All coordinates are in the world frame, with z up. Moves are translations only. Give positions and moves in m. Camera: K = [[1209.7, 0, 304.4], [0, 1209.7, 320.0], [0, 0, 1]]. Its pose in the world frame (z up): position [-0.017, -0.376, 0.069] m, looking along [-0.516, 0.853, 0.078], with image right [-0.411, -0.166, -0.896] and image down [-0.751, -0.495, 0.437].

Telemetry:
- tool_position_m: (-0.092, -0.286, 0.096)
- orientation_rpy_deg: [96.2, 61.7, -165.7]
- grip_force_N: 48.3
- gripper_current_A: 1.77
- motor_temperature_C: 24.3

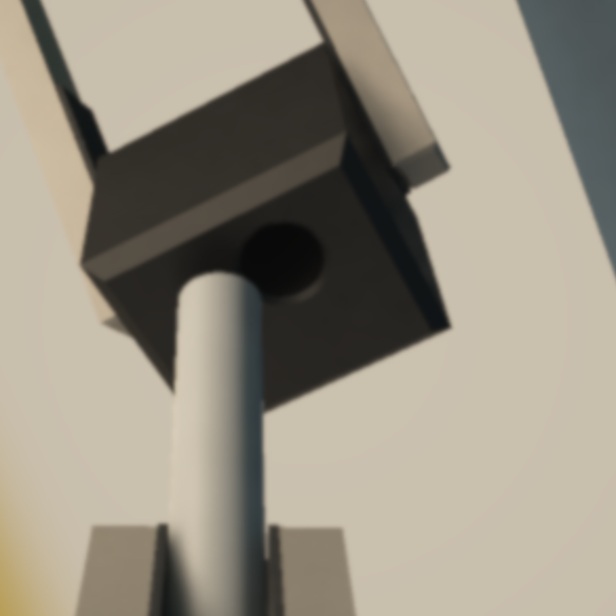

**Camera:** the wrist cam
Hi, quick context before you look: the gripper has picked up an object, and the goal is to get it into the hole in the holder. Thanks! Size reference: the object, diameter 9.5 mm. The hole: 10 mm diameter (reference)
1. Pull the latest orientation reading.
[96.2, 61.7, -165.7]
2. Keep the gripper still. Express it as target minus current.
(0.000, 0.000, 0.000)
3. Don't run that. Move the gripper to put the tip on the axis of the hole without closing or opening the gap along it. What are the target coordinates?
(-0.093, -0.287, 0.088)
